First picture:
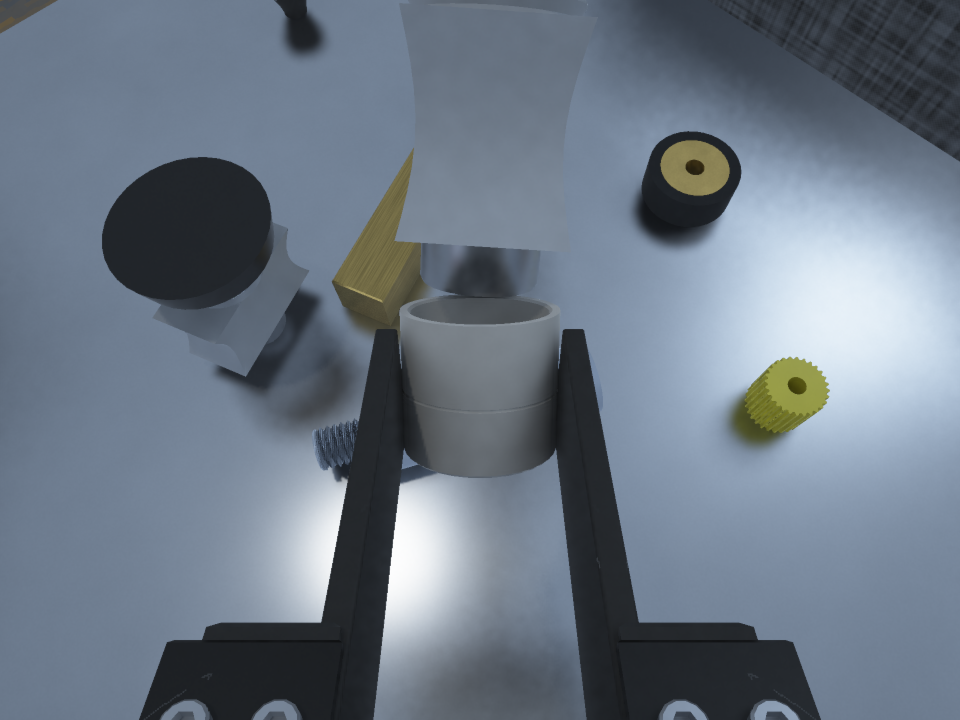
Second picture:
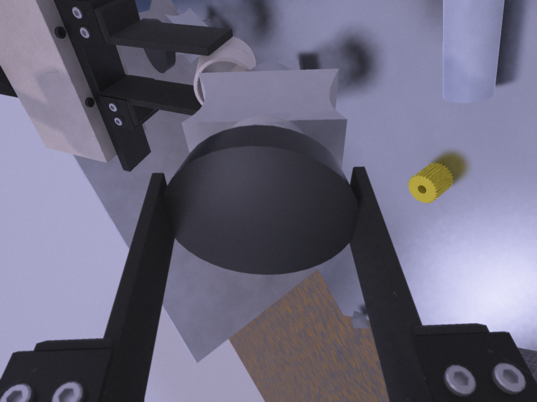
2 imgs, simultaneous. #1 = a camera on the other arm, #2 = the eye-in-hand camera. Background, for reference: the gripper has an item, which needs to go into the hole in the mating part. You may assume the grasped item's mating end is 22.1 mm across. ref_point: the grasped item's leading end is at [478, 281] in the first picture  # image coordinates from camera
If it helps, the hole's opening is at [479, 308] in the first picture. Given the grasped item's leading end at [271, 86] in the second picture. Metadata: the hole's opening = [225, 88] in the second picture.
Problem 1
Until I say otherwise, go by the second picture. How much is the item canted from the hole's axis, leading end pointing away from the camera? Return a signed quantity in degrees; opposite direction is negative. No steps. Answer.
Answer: -4.1
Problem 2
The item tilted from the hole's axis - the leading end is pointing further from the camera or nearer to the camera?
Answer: nearer
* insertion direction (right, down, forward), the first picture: [0.00, 0.96, 0.28]
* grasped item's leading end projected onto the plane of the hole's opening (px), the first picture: [478, 288]
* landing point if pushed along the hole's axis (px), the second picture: [270, 84]
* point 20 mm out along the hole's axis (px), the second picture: [222, 113]
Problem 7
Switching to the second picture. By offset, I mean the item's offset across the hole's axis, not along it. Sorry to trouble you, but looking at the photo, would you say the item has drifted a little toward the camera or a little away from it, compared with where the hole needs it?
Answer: toward
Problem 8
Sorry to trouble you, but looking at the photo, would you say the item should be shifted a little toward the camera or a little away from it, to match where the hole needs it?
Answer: away
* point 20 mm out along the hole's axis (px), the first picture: [479, 180]
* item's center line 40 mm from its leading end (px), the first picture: [493, 47]
